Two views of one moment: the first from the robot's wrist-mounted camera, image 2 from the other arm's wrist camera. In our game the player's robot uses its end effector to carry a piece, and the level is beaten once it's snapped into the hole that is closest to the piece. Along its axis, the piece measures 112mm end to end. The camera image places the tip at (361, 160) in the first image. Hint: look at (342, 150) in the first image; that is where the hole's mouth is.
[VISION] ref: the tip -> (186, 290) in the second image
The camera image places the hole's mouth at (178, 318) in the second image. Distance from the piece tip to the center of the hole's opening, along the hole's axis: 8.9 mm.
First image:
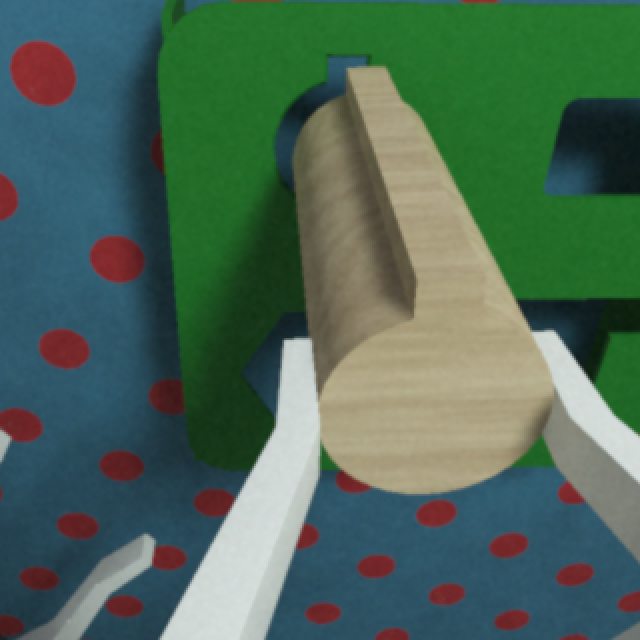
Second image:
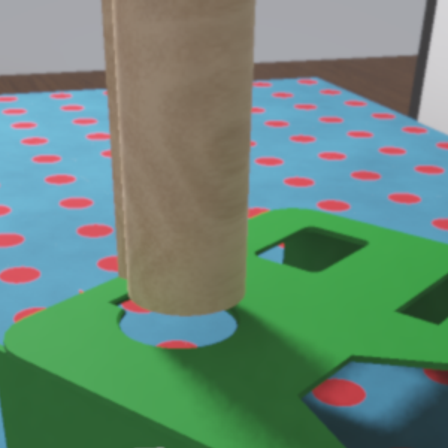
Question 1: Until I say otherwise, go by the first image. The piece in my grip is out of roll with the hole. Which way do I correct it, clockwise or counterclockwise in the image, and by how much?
Clockwise, by 2°.

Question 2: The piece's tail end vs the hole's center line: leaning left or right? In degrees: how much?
0°

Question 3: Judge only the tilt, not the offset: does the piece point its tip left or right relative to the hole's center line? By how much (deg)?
0°

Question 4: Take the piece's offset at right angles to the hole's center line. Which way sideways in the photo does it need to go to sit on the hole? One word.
left

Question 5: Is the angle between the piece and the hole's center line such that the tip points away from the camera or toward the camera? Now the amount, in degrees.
Away, 1°
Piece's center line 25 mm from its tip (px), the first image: (372, 197)
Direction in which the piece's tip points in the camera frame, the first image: [-0.02, -0.59, 0.81]
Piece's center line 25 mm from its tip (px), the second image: (186, 220)
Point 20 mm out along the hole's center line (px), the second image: (178, 264)
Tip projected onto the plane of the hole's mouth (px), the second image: (186, 313)
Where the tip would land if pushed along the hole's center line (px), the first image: (358, 149)
